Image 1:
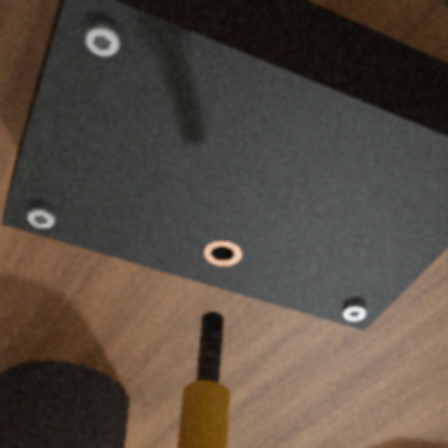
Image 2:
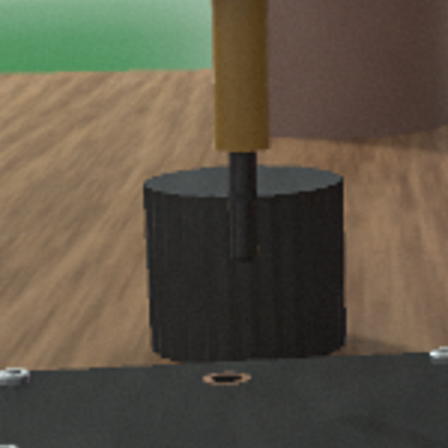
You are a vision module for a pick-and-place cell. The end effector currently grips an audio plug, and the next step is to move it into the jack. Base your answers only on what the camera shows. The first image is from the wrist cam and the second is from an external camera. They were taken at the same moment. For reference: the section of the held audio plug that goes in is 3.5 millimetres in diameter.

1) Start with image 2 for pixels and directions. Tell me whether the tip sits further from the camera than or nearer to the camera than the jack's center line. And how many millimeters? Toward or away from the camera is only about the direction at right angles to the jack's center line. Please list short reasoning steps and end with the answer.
Image 2: tip at x=243, y=259, jack at x=226, y=378
Image 1: tip at x=213, y=315, jack at x=222, y=253
Let g be the gap along the axis, d the offset away from image 2's camera, and s the offset to the right in image 2
s ≈ 2.8 mm
In image 2 it looks 14.9 mm out along the axis: 0.97 g + 0.25 d = 14.9
In image 1 it looks -1.0 mm across the axis (right is positive): -0.4 d - 0.92 s = -1.0
Solving: g = 16.4 mm, d = -3.9 mm
So: nearer, 3.9 mm

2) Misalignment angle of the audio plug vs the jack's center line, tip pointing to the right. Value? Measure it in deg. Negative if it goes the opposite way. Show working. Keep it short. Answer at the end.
Tip at x=243, y=259
30 mm back along its center line: x=240, y=15
If it were straight, that would be at x=235, y=16
The difference has a component of 4.9 px to the right
At about 8.22 px/mm, that's 4.9 / 8.22 = 0.6 mm
Its tail end leans asin(0.6 / 30) = 1° that way, so its tip points to the left
So: -1
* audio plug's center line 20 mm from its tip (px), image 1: x=203, y=428
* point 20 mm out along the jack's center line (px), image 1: x=217, y=352
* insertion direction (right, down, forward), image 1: [0.01, -0.87, 0.49]
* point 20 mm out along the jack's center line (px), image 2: x=220, y=226
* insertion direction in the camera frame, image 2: [0.02, 0.95, 0.31]
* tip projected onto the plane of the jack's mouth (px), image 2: x=248, y=385
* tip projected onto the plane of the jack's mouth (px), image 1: x=217, y=234
